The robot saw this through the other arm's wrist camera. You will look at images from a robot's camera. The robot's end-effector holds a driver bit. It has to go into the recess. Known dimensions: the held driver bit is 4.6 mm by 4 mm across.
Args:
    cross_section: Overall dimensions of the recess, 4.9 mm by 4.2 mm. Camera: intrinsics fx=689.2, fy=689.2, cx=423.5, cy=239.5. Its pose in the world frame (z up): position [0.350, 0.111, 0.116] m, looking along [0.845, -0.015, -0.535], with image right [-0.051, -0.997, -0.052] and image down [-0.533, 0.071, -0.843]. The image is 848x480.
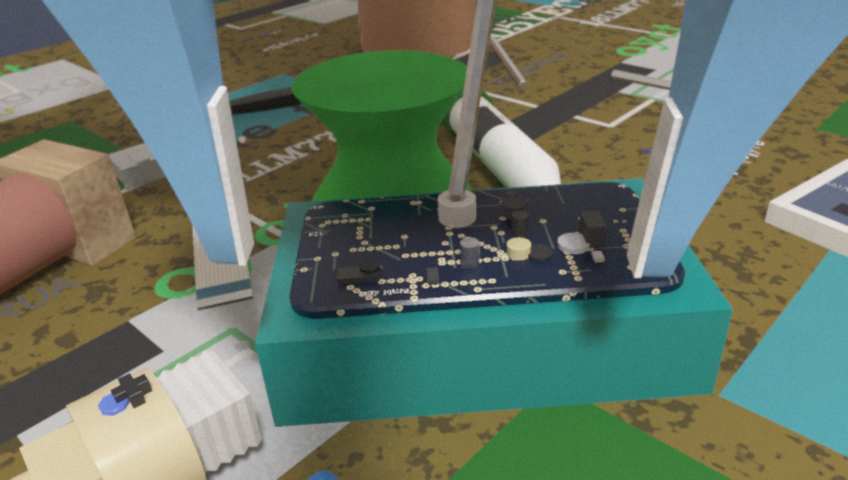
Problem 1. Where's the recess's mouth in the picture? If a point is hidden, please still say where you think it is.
(456, 197)
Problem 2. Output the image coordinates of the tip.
(456, 193)
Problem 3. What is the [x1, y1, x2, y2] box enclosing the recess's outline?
[448, 193, 465, 201]
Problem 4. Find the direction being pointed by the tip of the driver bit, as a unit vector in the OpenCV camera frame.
[-0.13, 0.91, 0.39]
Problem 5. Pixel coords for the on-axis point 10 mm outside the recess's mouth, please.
(455, 163)
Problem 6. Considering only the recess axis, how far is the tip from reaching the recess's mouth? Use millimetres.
1.0 mm
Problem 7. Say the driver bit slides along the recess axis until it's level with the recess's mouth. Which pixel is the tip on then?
(456, 197)
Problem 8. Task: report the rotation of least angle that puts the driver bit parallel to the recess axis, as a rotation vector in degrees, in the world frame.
[-11, -9, 0]
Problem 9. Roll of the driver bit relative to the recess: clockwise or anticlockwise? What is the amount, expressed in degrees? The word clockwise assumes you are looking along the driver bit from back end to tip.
Hard to tell from this view: somewhere between 9 degrees clockwise and 18 degrees anticlockwise. A closer look or another angle would help.
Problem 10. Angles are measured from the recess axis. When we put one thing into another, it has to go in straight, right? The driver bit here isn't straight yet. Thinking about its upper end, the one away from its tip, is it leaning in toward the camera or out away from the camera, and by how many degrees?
Out away from the camera, 10 degrees.
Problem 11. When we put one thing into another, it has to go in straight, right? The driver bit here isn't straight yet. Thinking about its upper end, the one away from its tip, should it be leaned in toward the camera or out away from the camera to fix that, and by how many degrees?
In toward the camera, 10 degrees.
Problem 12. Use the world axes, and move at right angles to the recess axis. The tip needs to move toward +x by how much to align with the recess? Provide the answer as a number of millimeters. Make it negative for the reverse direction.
0.0
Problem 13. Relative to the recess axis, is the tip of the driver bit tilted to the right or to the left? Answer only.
Left
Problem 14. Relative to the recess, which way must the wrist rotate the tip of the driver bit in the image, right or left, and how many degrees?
Right, 10 degrees
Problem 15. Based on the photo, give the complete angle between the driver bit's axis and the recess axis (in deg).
14
